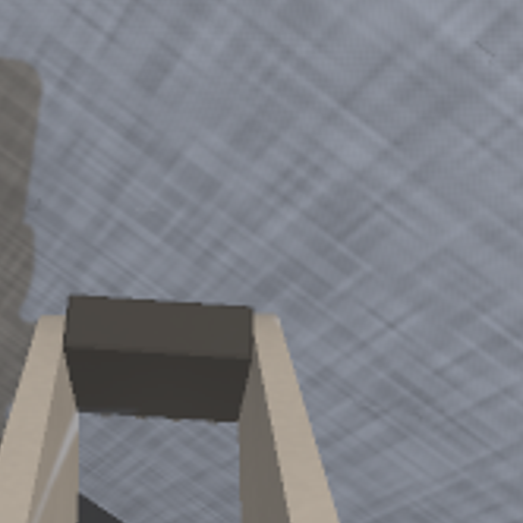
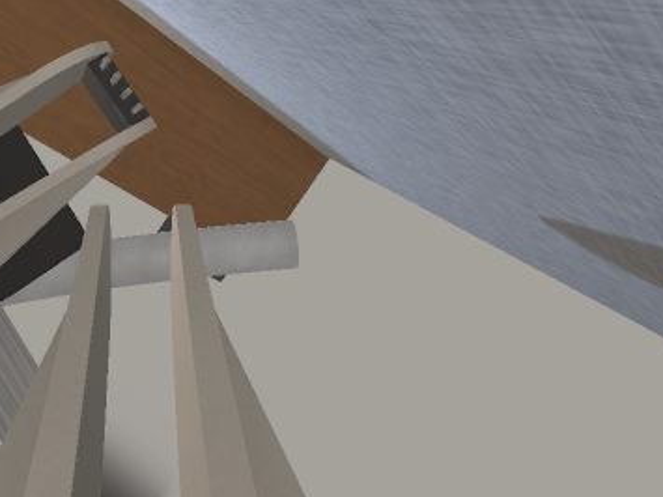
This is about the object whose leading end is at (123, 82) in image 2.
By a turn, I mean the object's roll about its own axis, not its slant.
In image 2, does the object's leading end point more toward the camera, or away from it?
toward

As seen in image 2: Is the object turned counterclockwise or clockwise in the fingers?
counterclockwise
